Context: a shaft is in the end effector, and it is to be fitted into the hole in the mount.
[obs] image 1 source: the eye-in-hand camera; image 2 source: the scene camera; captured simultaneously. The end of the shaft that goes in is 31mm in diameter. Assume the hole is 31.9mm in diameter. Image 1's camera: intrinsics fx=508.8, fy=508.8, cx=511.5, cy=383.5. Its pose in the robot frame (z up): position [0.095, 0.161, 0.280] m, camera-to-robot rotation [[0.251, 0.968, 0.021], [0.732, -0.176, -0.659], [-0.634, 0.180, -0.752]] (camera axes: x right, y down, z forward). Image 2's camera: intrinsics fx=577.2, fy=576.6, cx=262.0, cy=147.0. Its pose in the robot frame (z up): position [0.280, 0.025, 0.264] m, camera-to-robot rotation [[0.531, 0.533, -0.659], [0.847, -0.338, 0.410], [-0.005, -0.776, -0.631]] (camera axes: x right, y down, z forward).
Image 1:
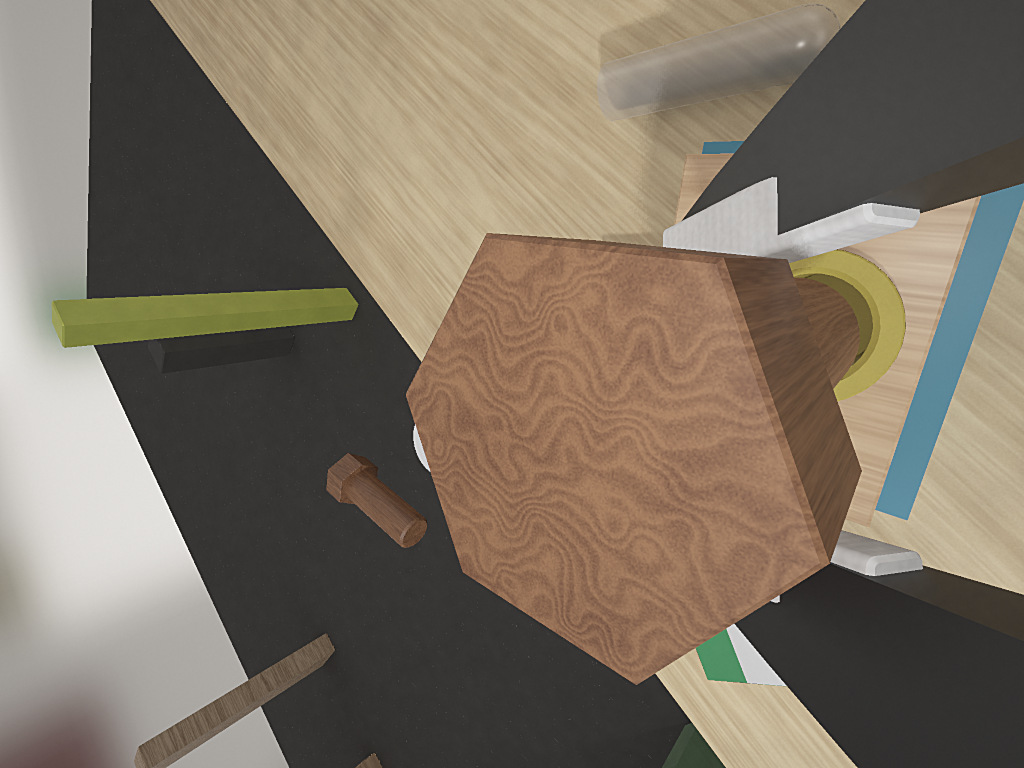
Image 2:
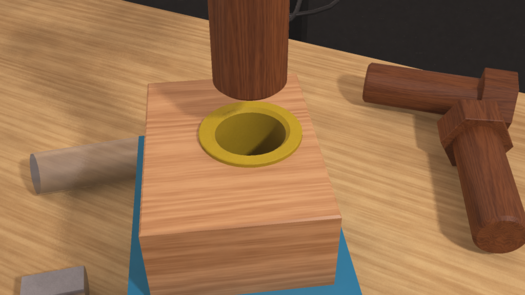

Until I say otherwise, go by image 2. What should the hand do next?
It's lined up and straight, so slide it straight in.
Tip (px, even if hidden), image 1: (788, 338)
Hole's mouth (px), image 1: (806, 328)
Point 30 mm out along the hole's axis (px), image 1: (782, 340)
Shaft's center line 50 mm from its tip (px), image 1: (729, 368)
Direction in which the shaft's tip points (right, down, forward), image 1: [0.63, -0.18, 0.76]
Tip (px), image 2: (249, 82)
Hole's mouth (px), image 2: (250, 130)
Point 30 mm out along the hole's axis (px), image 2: (249, 72)
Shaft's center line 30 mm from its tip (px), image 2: (249, 16)
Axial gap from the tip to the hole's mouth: 24.9 mm
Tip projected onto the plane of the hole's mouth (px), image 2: (250, 129)
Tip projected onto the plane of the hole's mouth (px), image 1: (807, 328)
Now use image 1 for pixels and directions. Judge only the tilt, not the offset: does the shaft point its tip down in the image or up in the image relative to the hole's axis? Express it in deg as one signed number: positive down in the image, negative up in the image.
0
